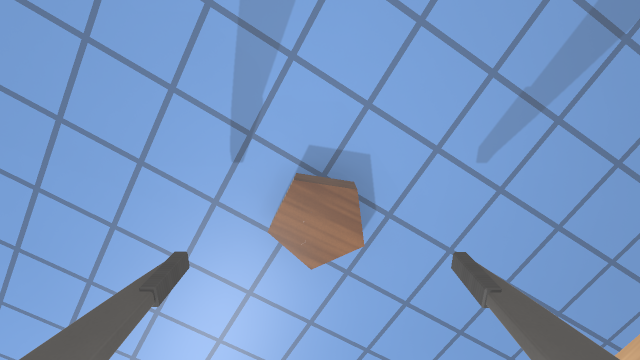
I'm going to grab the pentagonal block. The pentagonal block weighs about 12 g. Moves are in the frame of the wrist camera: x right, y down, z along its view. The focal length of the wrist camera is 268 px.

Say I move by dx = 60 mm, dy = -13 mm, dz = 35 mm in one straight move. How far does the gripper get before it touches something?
About 41 mm

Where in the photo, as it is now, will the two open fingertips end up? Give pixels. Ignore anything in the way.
(328, 216) and (528, 216)

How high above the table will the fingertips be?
-3 mm

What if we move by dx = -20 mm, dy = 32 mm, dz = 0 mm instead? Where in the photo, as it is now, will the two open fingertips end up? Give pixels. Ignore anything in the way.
(142, 336) and (405, 336)

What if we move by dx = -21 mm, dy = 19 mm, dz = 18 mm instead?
(163, 287) and (389, 288)

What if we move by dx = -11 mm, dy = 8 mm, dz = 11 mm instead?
(176, 268) and (415, 269)

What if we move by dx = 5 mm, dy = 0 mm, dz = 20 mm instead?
(219, 247) and (442, 248)

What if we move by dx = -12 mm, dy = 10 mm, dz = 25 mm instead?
(189, 264) and (403, 265)

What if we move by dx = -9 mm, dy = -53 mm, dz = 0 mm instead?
(167, 134) and (430, 134)
